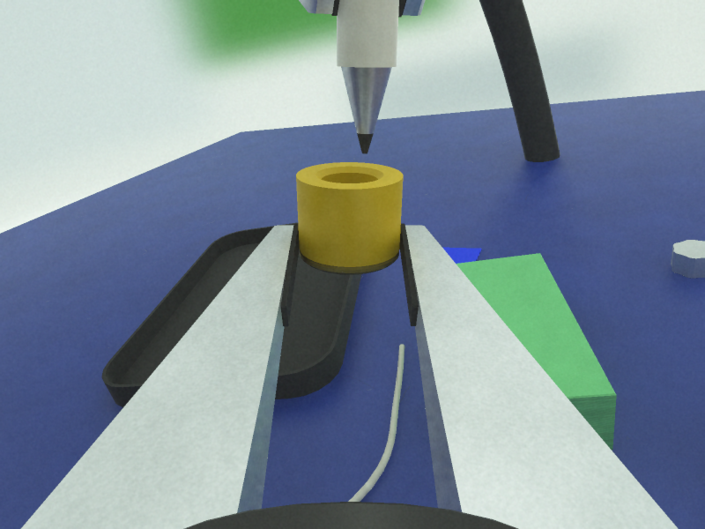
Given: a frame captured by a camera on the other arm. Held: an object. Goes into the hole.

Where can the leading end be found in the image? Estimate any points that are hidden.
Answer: (364, 153)

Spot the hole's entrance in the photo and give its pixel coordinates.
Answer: (349, 174)

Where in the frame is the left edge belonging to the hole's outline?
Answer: (320, 174)

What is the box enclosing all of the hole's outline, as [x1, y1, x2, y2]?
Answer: [320, 167, 378, 181]

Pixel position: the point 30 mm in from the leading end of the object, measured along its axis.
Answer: (367, 36)

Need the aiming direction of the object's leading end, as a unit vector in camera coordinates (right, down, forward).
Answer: [-0.01, 0.91, 0.41]

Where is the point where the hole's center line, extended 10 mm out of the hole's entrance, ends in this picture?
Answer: (349, 139)

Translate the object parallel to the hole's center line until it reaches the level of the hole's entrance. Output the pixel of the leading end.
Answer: (364, 176)

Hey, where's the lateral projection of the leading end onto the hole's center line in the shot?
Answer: (349, 151)

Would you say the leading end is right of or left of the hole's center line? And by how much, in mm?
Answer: Right, 4.3 mm

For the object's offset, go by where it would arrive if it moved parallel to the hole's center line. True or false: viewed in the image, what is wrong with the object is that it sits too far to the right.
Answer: True

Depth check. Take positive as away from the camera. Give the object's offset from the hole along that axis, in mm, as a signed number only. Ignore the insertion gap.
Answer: -2.0
